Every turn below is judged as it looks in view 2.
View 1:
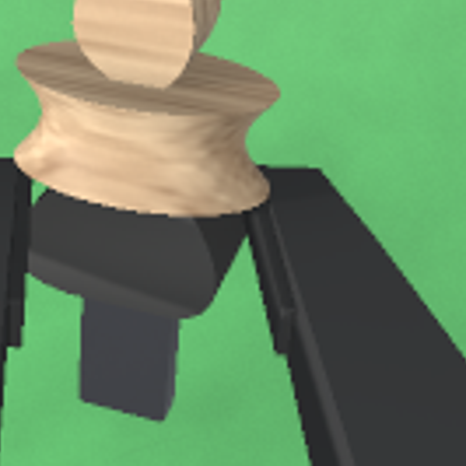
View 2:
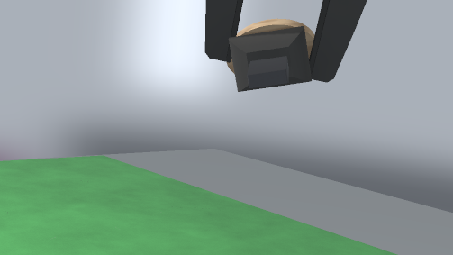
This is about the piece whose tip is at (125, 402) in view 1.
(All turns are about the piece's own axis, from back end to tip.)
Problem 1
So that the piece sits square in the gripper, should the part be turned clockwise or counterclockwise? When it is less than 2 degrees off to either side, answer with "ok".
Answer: clockwise
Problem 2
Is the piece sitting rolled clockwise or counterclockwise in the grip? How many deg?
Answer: counterclockwise, 21 degrees
